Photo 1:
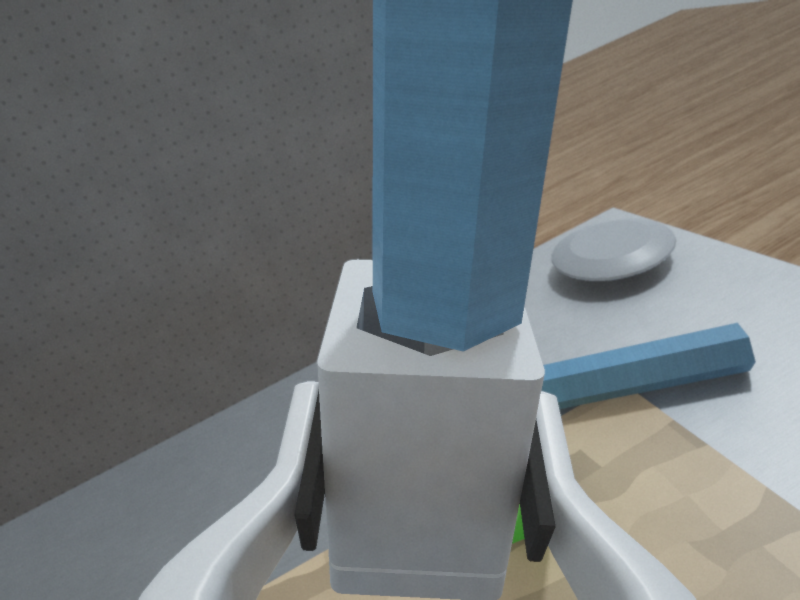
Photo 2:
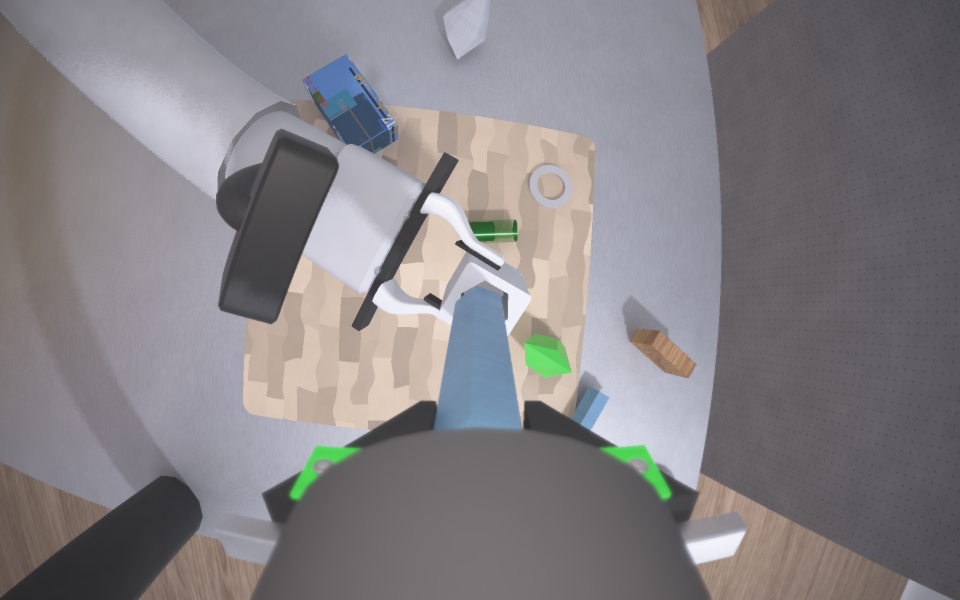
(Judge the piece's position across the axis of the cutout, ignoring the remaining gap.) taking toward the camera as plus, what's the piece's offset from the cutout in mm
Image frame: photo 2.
-1.4 mm

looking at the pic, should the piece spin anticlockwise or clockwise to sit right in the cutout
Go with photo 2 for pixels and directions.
clockwise

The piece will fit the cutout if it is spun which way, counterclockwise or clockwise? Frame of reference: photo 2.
clockwise

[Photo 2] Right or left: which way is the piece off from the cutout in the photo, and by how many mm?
Left, 2.1 mm

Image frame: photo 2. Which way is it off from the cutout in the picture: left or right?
Left

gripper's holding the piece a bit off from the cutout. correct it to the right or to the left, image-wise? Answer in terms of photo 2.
to the right
